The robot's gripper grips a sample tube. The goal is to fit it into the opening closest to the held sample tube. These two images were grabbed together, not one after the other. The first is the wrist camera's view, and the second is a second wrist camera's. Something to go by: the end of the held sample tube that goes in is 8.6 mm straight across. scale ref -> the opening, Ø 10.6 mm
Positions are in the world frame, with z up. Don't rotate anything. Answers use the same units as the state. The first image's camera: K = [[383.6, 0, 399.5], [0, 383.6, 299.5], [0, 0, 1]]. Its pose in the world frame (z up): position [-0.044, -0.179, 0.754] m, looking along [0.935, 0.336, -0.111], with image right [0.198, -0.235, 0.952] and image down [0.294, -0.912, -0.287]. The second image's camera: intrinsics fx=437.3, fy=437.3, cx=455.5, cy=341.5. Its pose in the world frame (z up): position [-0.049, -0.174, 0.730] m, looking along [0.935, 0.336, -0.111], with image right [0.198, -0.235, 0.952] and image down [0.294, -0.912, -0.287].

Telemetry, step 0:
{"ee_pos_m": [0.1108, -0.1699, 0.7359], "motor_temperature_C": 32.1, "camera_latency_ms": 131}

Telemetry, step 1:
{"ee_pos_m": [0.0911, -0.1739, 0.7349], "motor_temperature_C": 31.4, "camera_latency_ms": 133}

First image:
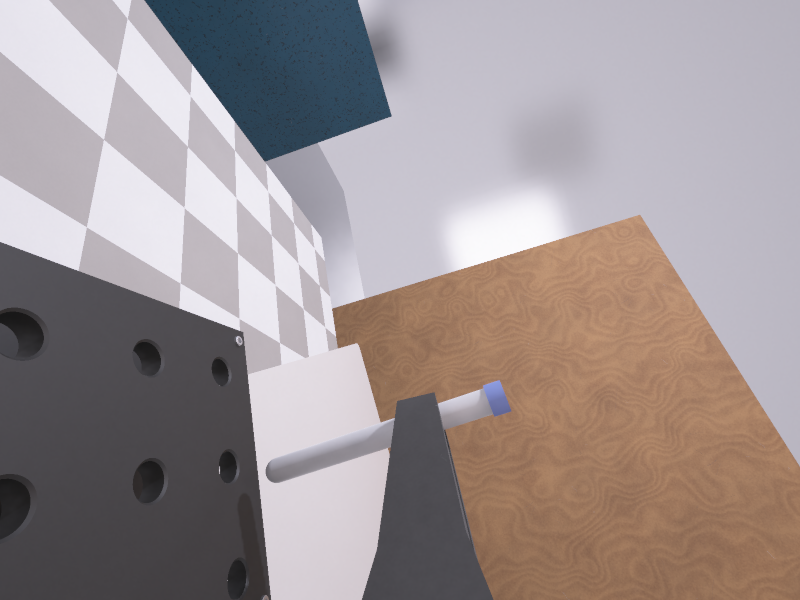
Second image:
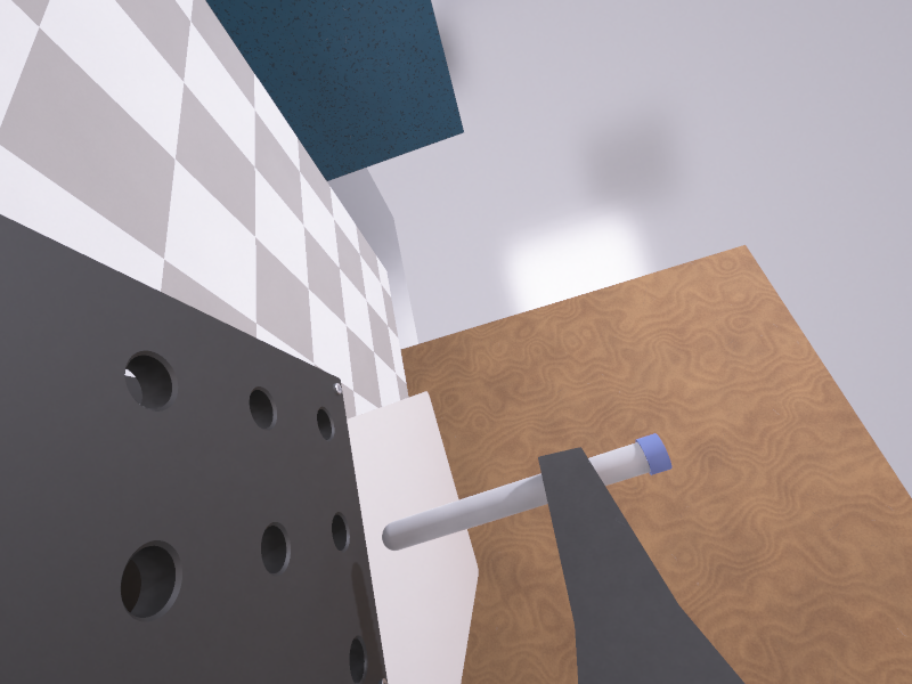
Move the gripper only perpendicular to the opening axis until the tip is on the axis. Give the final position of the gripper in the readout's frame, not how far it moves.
[0.0860, -0.1685, 0.7349]

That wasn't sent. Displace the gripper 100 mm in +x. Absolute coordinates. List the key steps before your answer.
Now at [0.0911, -0.1739, 0.7349]
Move by [0.1000, 0.0000, 0.0000]
x: 0.0911 + 0.1000 = 0.1911
y: -0.1739 + 0.0000 = -0.1739
z: 0.7349 + 0.0000 = 0.7349
Final answer: [0.1911, -0.1739, 0.7349]
